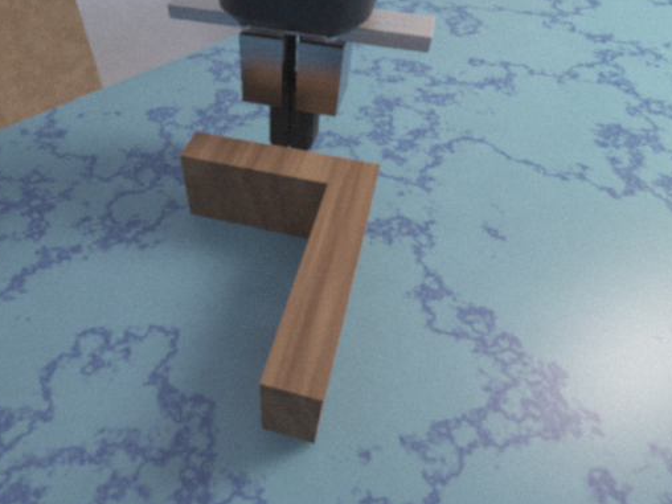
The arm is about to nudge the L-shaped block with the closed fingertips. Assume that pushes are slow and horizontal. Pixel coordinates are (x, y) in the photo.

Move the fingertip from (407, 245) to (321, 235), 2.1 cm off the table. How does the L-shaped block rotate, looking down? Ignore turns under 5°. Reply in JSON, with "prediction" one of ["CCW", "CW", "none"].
{"prediction": "none"}
